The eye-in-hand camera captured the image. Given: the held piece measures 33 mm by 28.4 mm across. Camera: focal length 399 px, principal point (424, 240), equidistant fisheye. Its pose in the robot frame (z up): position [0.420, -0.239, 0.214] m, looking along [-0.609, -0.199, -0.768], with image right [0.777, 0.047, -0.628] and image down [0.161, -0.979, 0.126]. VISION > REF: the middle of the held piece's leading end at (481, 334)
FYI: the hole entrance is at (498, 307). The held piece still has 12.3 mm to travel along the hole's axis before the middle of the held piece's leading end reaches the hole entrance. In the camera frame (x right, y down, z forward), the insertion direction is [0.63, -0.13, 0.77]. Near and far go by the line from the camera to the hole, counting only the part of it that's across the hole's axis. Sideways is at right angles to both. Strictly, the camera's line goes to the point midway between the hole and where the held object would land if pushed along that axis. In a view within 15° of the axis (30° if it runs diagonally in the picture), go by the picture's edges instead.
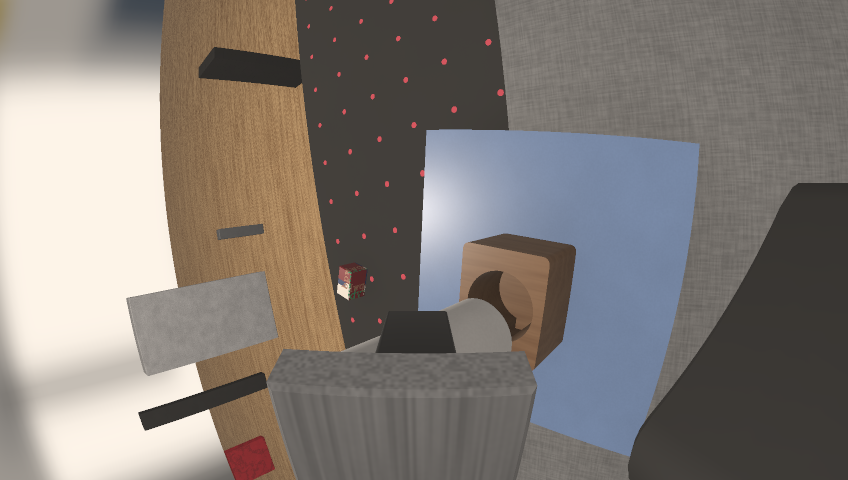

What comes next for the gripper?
Tilt the held piece's tail end 7° nearer to the camera, pivoting on its leading end. Turn it 2° anticlockwise, as seen from its tail end. Shift the held piece 5.4 mm toward the top of the picture and 4.5 mm nearer to the camera. Then push it straight in.
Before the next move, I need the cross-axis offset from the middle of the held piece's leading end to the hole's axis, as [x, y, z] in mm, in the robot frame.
[-0.2, 7.0, 0.0]
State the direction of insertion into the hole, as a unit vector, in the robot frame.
[0.00, 0.00, -1.00]
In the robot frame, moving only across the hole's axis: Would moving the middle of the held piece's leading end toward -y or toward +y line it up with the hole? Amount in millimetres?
+y, 7.0 mm
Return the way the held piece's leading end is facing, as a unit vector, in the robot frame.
[0.10, 0.06, -0.99]
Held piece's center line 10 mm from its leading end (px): (463, 343)
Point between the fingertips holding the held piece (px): (417, 368)
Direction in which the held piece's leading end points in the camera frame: [0.70, -0.17, 0.69]
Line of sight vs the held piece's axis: 44°
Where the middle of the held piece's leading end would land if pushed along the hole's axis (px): (497, 324)
